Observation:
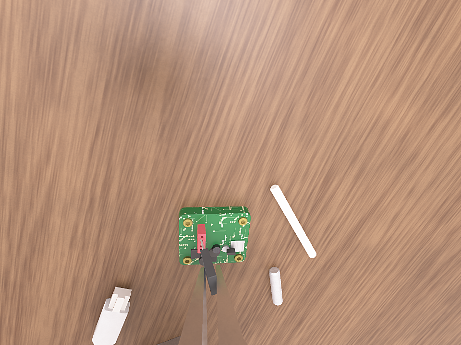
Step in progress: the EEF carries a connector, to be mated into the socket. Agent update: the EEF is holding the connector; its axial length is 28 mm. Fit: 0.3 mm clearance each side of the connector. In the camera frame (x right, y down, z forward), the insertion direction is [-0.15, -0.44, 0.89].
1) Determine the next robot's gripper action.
Tilt the connector's tail end 8 degrees to the left and 5 degrees nearer to the camera, pivoting on its tip. Turn it 11 degrees clockwise, as seen from its tail end. Shift the connector 4.7 mm further from the camera. Then slide it straight in.
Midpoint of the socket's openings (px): [201, 243]
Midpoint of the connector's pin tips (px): [202, 246]
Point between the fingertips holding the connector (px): [210, 269]
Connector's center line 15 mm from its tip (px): [208, 265]
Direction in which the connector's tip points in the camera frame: [-0.29, -0.50, 0.81]
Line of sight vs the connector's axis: 47 degrees
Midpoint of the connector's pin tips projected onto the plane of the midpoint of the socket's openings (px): [201, 237]
